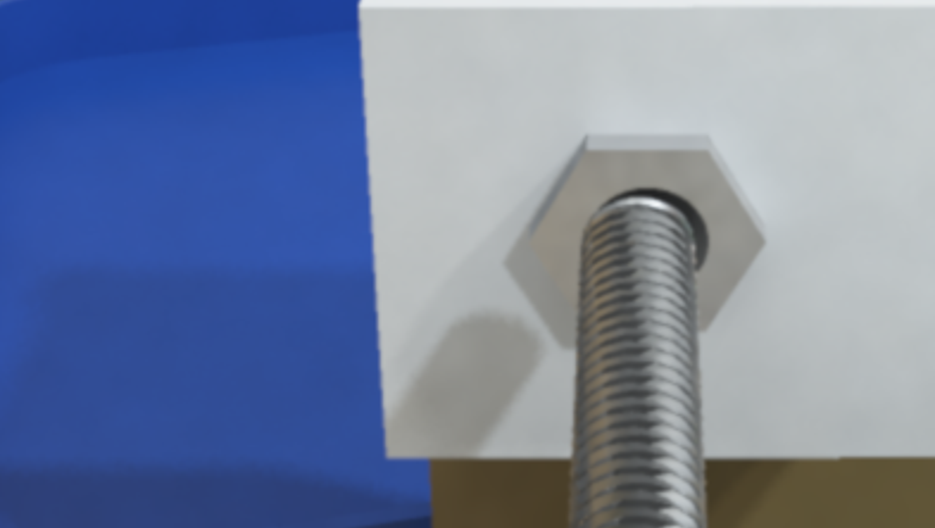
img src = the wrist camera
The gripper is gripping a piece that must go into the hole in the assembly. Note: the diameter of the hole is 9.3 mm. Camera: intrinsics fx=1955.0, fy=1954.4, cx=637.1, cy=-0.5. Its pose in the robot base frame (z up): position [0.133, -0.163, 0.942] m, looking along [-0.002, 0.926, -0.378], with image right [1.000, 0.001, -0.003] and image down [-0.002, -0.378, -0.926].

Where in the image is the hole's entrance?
(647, 242)

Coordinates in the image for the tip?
(637, 240)

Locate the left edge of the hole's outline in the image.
(585, 242)

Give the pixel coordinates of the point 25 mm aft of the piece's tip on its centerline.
(637, 505)

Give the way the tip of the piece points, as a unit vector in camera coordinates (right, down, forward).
[0.00, -0.51, 0.86]

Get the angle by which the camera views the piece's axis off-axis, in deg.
38°

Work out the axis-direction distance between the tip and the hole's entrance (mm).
10.3 mm

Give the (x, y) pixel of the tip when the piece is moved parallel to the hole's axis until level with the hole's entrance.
(637, 172)

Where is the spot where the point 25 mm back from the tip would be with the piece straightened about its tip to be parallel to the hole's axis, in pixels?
(637, 455)

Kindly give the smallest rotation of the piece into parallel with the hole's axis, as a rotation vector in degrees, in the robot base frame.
[-8, 0, 0]

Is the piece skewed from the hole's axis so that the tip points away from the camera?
No

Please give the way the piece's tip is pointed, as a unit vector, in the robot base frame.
[0.00, 0.99, 0.15]

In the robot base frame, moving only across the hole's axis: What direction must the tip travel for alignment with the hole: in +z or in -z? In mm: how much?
-z, 5.9 mm

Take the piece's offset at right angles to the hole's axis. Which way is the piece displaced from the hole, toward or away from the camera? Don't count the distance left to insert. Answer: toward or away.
toward

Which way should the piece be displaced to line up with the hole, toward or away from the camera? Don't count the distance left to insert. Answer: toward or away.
away
